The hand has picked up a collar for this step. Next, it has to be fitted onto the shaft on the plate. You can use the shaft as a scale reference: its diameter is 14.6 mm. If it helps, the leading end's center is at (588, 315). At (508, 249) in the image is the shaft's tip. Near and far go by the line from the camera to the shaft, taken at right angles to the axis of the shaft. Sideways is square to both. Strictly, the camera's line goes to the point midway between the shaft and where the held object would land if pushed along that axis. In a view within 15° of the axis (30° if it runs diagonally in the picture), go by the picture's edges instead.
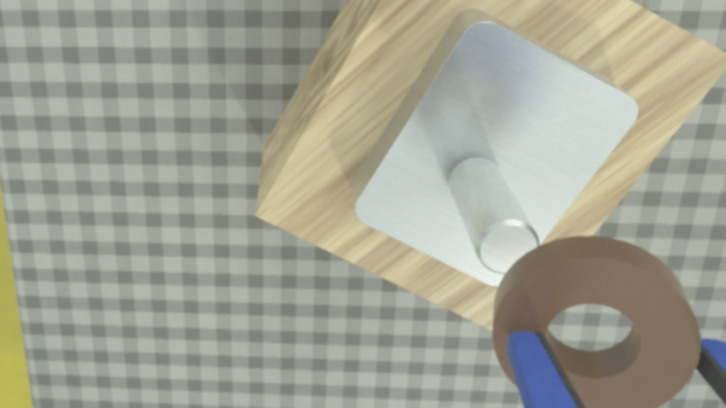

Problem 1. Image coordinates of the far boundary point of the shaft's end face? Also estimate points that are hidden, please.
(520, 269)
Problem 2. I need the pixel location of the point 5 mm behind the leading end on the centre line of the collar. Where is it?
(590, 329)
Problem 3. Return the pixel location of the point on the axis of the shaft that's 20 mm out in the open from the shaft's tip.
(531, 296)
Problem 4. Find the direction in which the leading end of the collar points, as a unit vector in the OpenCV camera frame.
[0.31, -0.36, 0.88]
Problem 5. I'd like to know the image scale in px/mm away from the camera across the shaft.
3.8
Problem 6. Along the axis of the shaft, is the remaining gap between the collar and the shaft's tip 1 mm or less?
No
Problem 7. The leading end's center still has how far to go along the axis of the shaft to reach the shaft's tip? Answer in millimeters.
26 mm
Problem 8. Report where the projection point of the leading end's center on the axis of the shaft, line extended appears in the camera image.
(539, 311)
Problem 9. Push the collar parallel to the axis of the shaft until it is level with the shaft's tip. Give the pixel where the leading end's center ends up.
(550, 252)
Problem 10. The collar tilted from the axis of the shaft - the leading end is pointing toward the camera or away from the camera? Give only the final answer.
Away
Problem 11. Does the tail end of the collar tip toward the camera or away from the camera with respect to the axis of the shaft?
Toward
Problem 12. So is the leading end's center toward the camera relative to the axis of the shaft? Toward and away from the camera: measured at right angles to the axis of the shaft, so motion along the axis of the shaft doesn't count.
No
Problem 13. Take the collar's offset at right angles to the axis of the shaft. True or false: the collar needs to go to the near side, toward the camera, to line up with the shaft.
True
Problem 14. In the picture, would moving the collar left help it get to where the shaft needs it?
Yes
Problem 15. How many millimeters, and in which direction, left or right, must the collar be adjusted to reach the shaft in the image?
8 mm, left
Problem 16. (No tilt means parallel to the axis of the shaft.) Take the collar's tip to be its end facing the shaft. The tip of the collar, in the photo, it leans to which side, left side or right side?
right
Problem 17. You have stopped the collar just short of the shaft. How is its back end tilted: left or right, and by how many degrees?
Left, 12°
